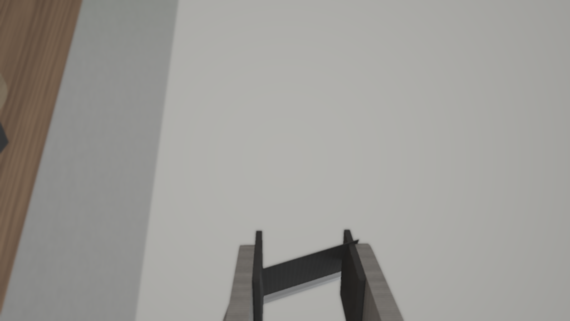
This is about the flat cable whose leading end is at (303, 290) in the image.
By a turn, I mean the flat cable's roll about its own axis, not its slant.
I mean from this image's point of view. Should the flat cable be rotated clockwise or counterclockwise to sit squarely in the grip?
clockwise

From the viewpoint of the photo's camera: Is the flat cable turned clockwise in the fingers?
no
